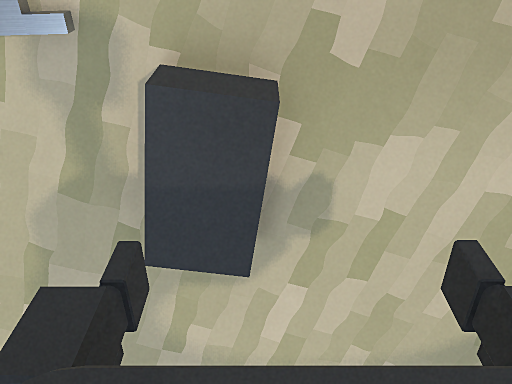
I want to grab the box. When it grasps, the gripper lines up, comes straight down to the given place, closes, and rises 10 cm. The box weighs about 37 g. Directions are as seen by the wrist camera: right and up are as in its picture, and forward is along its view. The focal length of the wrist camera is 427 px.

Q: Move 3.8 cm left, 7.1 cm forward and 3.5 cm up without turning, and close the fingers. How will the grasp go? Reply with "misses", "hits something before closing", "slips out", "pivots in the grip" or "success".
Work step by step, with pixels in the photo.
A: Open fingertips: [105, 165] and [299, 164]
Their height above the table: 1.5 cm
Way in: clear.
The fingers overlap it by 1.4 cm from their tips.
Width at the pads: 5.6 cm
Once gripped, the pads press on it about 5° from head-on.
Weight: about 37 g
Center of mass: [207, 177], 0.8 cm horizontally from the middle of where it's gripped
The pads can hold that.
Answer: success

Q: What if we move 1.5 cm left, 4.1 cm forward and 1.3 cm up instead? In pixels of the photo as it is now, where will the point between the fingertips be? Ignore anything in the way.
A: [249, 216]

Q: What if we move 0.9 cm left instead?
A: [264, 265]

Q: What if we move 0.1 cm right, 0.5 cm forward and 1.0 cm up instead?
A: [298, 230]

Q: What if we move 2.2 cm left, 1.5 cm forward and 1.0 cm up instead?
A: [226, 228]

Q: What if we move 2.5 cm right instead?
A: [378, 265]

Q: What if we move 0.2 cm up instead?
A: [295, 257]

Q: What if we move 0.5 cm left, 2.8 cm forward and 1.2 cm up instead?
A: [276, 219]
